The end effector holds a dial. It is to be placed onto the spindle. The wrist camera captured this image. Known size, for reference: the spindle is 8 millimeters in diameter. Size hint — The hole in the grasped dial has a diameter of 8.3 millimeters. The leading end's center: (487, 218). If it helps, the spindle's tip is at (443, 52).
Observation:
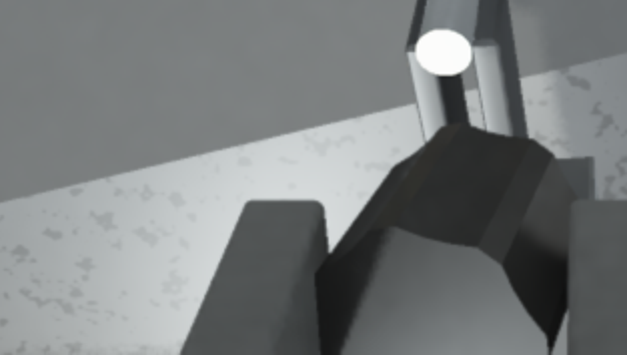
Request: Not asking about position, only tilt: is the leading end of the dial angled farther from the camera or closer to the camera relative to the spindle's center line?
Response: farther

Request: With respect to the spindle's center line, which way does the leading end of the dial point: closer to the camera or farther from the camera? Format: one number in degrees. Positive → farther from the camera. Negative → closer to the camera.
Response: 10.1

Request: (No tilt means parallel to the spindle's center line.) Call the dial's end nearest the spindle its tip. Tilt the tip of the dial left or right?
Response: Left

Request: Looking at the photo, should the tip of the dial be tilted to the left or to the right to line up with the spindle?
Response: To the left.

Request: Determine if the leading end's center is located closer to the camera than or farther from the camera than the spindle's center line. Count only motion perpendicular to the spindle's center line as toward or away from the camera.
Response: closer

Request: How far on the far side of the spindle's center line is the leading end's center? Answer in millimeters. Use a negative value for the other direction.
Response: -1

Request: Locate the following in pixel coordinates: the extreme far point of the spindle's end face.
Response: (441, 74)

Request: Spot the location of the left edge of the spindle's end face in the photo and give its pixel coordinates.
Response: (416, 49)

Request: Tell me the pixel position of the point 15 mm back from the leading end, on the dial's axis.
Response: (446, 298)

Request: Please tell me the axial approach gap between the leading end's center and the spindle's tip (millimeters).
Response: 32

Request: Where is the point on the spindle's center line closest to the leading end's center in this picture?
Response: (413, 219)

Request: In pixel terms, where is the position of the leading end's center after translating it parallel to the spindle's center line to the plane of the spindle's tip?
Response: (504, 52)

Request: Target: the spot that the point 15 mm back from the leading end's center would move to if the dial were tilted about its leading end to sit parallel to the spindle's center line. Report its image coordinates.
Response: (477, 323)
